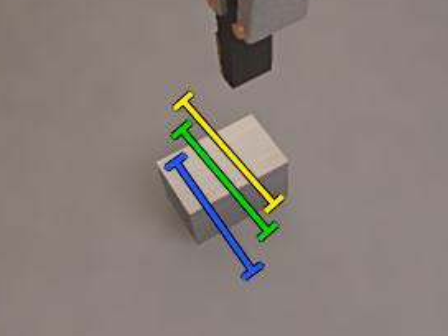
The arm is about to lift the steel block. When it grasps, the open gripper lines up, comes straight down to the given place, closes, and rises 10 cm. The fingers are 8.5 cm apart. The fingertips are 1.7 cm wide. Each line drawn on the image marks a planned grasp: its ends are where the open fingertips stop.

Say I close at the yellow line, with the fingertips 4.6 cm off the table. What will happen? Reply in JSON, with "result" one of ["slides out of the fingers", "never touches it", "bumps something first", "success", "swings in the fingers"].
{"result": "never touches it"}
